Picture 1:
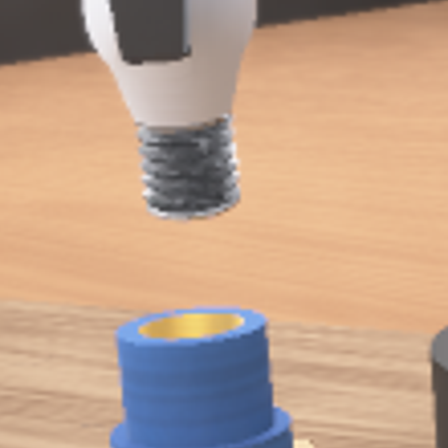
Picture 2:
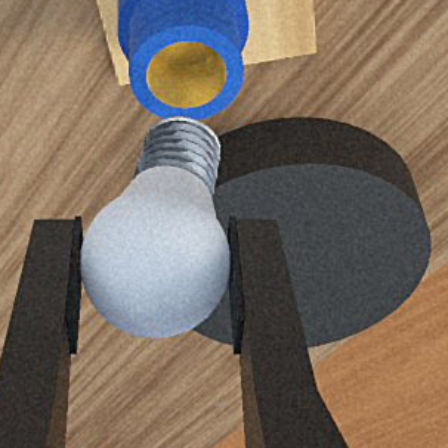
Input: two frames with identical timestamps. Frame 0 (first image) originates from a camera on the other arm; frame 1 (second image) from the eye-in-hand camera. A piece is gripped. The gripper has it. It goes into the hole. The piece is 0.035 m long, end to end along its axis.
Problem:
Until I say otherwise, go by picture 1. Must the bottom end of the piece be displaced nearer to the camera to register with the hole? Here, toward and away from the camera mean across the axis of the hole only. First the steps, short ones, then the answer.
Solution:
Picture 1: leading end at (193, 204), hole at (191, 325)
Picture 2: leading end at (182, 145), hole at (186, 75)
Let g be the gap along the axis, d the offset away from picture 1's camera, and s the offset to the right in picture 1
s ≈ 1.7 mm
In picture 1 it looks 14.5 mm out along the axis: 0.97 g + 0.23 d = 14.5
In picture 2 it looks -1.3 mm across the axis (right is positive): 1.0 d + 0.02 s = -1.3
Solving: g = 15.3 mm, d = -1.3 mm
Answer: No
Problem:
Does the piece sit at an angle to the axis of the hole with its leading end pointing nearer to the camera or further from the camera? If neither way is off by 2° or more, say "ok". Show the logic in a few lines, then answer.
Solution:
If it were straight, the piece would be seen about 80° from end-on
It's seen about 70° from end-on
Its back end leans 80 - 70 = 10° nearer to the camera, so its leading end points further from the camera
Answer: Further
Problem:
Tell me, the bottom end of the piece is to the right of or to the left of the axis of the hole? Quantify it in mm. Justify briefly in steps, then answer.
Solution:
Leading end at (193, 204), hole at (191, 325)
Gap along the axis ≈ 15.3 mm
Pushed straight in, it lands at (205, 326)
Its miss has a component of 13.9 px to the right
Scale that way ≈ 8.15 px/mm
Offset = 13.9 / 8.15 = 1.7 mm
Answer: Right, 1.7 mm
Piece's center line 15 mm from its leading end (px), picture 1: (179, 86)
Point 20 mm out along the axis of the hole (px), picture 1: (175, 165)
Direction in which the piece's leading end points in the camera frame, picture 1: [0.09, 0.93, 0.35]
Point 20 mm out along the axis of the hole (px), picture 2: (192, 156)
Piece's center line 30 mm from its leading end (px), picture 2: (148, 291)
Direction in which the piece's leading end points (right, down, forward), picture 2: [0.17, -0.72, 0.67]
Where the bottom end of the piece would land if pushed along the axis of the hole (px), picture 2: (179, 85)
